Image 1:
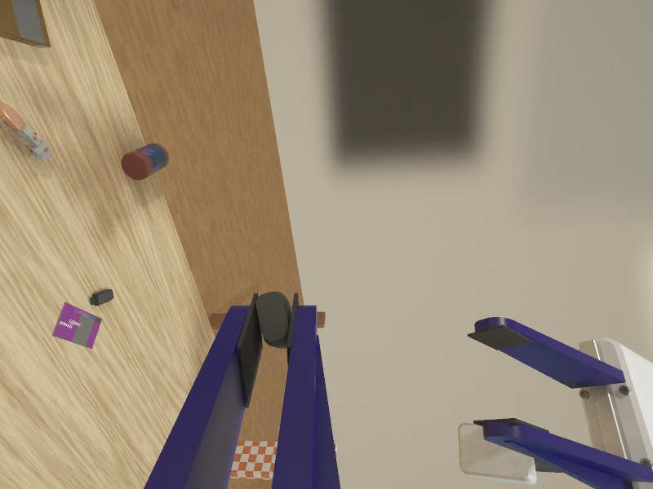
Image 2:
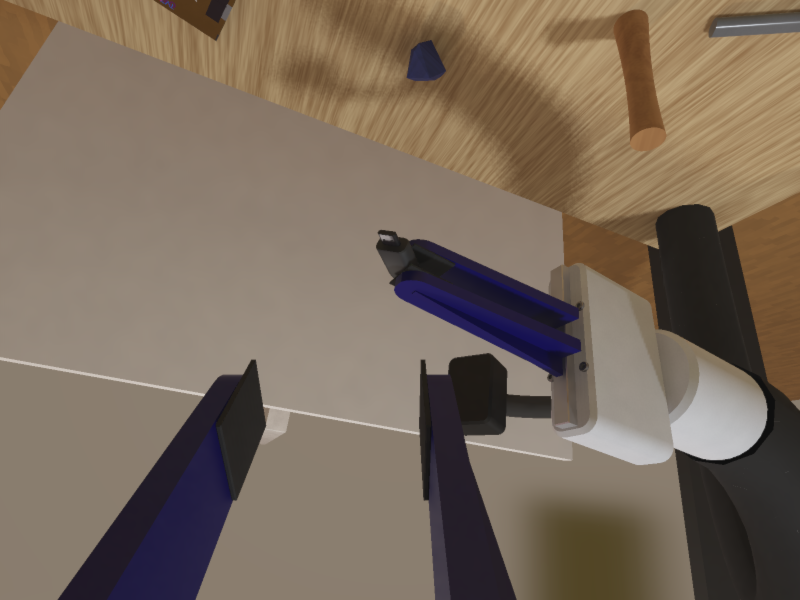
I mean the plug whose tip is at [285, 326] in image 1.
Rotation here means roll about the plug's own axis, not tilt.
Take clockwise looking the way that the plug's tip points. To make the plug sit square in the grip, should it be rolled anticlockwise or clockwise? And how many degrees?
Clockwise, 14.7 degrees
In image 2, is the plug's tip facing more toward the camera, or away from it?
Toward
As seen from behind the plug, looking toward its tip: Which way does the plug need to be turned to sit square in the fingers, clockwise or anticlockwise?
Clockwise
